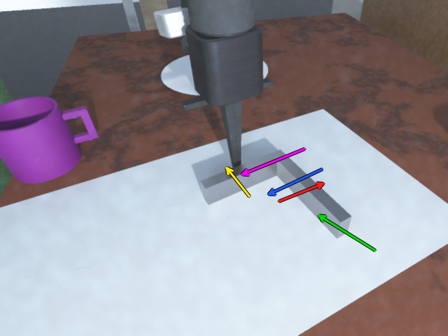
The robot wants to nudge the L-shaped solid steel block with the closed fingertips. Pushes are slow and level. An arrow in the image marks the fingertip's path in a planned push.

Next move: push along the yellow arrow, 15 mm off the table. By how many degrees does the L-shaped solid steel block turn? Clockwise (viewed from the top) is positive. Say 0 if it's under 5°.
17

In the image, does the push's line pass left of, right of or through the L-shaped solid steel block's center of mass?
Left of it

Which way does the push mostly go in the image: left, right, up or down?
up
